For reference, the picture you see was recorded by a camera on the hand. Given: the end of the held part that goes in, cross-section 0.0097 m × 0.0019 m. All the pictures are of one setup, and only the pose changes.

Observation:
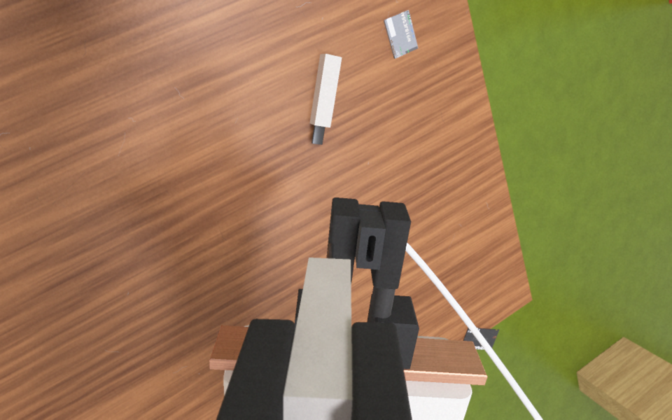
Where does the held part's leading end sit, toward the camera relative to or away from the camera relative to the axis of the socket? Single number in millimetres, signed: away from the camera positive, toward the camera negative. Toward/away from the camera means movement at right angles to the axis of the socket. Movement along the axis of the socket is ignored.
-2
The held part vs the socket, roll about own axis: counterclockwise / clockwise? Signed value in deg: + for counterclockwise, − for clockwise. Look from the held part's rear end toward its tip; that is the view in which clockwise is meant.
+2.9
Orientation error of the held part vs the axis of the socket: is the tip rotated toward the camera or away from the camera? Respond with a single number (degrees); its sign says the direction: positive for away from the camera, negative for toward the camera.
+0.6

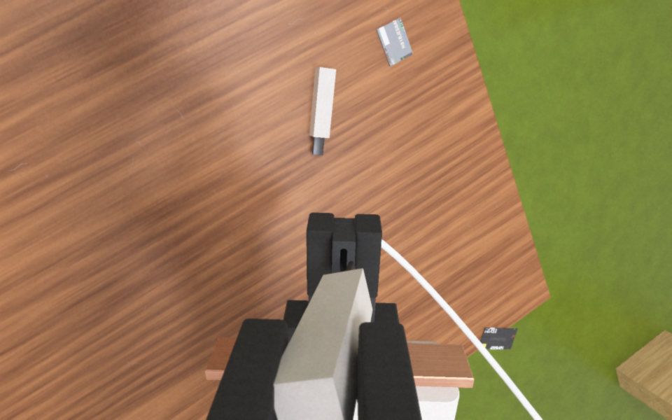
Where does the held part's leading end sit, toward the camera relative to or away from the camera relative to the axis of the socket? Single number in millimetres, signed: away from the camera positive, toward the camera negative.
-2
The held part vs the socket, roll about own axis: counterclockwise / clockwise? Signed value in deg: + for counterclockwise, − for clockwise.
+15.4
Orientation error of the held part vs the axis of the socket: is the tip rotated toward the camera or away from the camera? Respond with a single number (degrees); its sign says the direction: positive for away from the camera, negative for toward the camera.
+7.6
